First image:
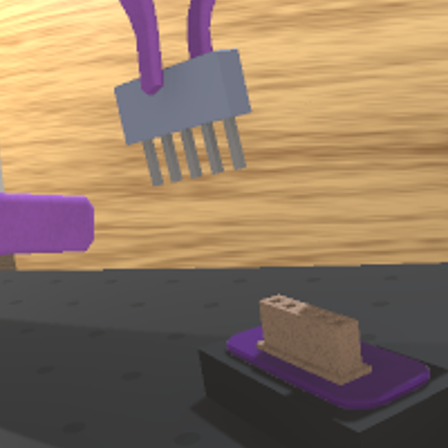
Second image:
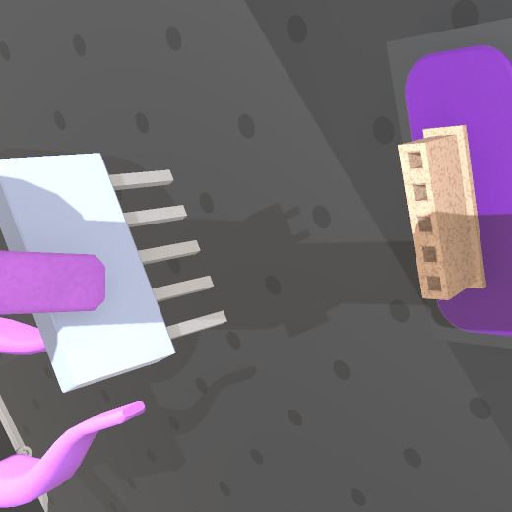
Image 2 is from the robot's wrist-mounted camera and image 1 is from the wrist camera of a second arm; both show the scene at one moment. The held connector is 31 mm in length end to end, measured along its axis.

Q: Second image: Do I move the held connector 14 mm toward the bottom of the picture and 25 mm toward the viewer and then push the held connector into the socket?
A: Not yet. Swing the held connector's rear end 7 degrees toward the bottom of the picture and 5 degrees toward the viewer, pivoting on its leading end. Roll it 21 degrees clockwise, as seen from its rear end. Then make that move, and push it straight in.
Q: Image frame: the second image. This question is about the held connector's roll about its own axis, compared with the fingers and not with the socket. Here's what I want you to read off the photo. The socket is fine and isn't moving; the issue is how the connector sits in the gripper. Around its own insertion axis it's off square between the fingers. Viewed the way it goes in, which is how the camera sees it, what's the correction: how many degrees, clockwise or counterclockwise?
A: 19 degrees clockwise
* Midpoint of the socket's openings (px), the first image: (305, 310)
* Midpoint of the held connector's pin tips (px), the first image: (197, 177)
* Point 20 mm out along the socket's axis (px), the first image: (298, 246)
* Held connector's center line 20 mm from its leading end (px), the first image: (180, 107)
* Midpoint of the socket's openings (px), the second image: (423, 224)
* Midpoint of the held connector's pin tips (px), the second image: (196, 247)
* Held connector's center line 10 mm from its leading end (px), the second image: (149, 256)
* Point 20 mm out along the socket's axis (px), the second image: (374, 247)
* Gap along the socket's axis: 45 mm
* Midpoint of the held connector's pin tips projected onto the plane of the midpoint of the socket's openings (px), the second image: (335, 200)
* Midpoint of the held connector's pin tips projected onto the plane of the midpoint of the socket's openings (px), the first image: (216, 329)
